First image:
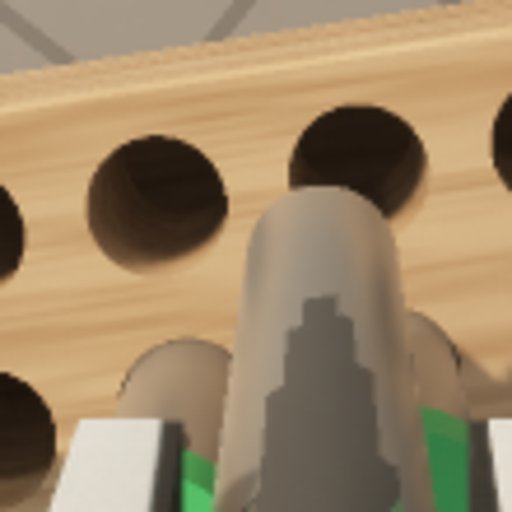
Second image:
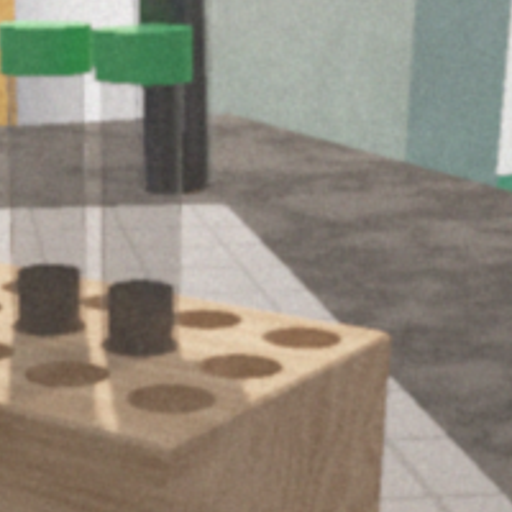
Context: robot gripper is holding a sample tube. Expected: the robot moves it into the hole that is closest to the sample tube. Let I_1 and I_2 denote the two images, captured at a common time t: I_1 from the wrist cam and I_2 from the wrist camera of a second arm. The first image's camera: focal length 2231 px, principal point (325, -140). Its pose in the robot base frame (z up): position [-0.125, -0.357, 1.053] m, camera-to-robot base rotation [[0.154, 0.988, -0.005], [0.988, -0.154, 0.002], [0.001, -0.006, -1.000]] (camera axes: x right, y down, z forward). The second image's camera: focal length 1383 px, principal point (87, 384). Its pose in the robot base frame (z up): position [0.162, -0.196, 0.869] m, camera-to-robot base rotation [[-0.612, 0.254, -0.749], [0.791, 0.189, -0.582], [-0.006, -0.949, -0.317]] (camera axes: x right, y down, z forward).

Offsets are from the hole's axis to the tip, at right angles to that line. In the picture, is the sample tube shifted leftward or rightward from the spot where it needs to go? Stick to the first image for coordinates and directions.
It's shifted leftward.
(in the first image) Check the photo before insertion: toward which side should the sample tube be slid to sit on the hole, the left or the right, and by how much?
The right, 4 mm
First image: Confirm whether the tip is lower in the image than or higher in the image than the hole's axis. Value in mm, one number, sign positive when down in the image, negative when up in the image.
5
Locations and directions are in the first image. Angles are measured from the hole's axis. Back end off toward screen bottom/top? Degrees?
Toward screen bottom, 4°
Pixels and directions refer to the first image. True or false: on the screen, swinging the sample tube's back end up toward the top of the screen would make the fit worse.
False
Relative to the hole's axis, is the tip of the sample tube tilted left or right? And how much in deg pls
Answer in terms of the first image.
0°
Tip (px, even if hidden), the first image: (322, 258)
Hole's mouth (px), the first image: (359, 174)
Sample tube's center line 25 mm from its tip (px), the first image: (322, 320)
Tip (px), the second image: (177, 187)
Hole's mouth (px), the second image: (204, 319)
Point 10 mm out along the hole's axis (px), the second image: (205, 275)
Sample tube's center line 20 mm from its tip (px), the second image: (174, 94)
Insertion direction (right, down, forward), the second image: [0.01, 0.95, 0.32]
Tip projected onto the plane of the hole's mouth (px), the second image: (175, 319)
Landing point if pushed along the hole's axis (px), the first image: (322, 215)
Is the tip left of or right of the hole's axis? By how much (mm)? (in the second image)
7 mm left
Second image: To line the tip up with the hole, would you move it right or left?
Right
